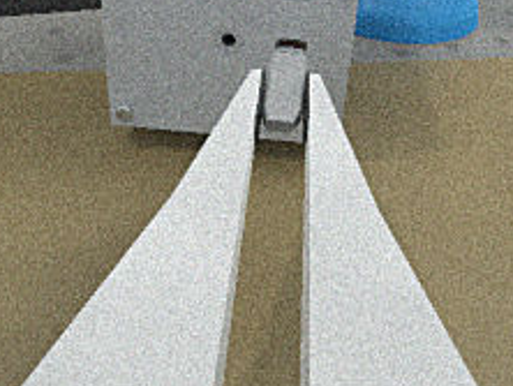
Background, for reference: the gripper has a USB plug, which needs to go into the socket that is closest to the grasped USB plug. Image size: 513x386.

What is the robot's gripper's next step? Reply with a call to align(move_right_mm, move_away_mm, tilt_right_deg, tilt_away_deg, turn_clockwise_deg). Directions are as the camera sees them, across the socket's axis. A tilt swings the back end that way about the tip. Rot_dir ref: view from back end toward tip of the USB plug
align(-0.1, -0.1, 0, 0, 0)

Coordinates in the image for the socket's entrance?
(291, 45)

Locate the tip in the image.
(290, 50)

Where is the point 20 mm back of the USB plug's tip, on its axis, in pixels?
(286, 80)

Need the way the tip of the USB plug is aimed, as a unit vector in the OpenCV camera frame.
[0.05, -0.49, 0.87]

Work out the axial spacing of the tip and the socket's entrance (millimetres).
4

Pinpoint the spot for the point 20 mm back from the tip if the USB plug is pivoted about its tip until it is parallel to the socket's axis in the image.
(286, 80)

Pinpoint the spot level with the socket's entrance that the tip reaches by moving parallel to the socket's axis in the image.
(291, 45)
